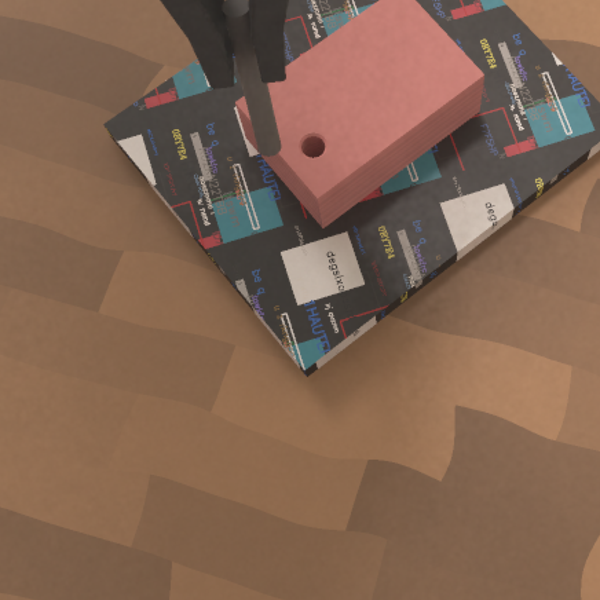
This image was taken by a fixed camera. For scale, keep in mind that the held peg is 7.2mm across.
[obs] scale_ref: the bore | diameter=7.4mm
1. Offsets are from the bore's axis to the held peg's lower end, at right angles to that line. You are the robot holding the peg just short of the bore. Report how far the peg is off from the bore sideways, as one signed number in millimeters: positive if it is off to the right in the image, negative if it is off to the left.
-13.1 mm
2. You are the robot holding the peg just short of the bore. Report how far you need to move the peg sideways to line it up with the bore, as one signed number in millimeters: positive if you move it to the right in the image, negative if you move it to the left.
+13.1 mm
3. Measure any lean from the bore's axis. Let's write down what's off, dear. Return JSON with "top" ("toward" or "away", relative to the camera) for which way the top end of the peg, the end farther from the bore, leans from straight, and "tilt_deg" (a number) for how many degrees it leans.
{"top": "away", "tilt_deg": 12}
